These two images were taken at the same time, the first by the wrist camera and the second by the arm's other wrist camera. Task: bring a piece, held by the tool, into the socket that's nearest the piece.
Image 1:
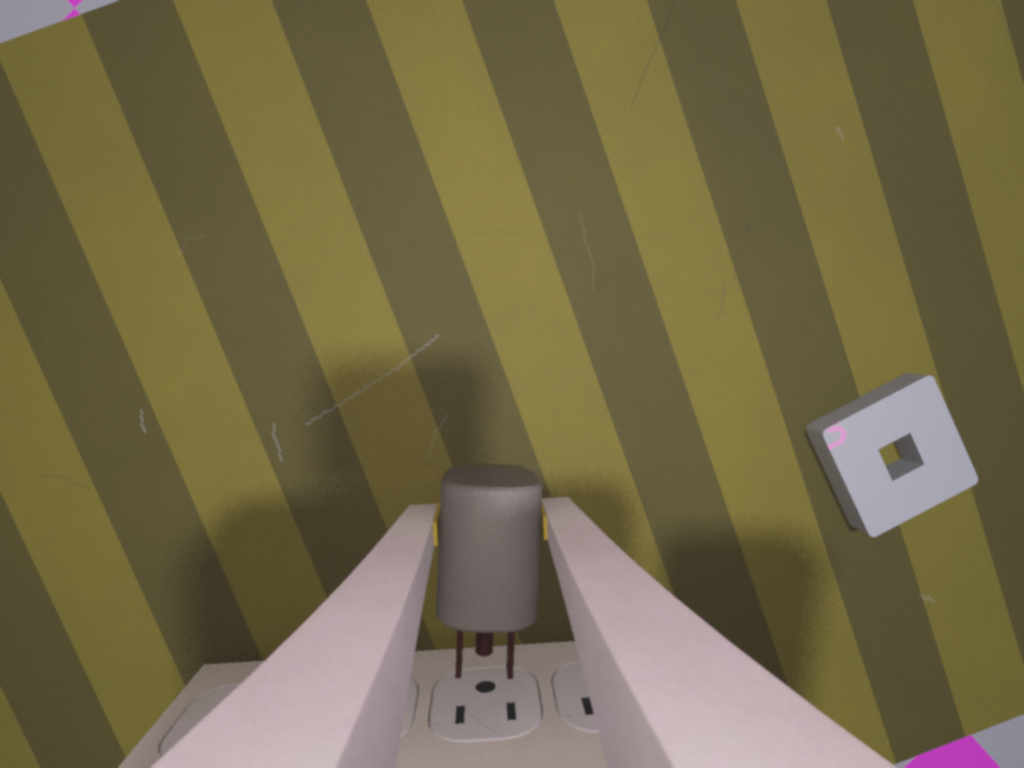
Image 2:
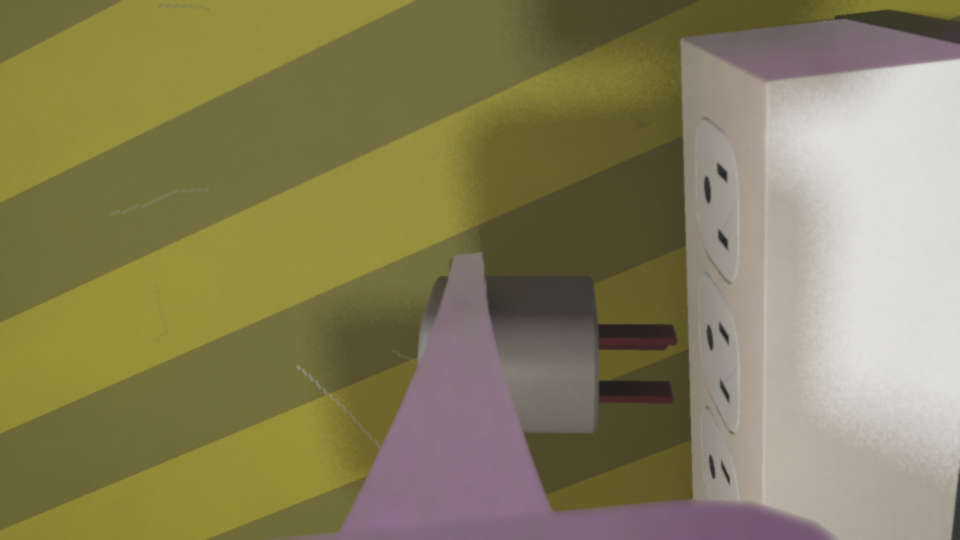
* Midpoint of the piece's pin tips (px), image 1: (484, 663)
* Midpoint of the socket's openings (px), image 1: (485, 700)
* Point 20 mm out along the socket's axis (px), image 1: (482, 625)
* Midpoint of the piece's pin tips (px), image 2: (670, 351)
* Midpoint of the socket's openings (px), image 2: (717, 350)
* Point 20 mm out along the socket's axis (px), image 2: (617, 360)
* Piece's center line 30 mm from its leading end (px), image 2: (522, 350)
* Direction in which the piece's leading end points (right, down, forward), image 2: [1.00, 0.00, -0.09]
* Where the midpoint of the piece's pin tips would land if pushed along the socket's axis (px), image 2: (715, 347)
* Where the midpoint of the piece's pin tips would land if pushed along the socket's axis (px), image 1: (485, 696)

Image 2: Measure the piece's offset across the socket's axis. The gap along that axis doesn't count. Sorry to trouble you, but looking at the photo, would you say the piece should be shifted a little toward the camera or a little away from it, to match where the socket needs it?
toward

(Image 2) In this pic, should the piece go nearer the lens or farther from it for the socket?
Nearer

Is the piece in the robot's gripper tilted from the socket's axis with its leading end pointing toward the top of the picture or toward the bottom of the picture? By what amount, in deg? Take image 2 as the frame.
Down, 6°

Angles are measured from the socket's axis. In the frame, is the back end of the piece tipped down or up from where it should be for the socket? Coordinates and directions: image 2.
up

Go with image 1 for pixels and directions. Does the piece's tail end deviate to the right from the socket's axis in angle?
Yes

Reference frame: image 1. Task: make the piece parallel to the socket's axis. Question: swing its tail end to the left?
Yes
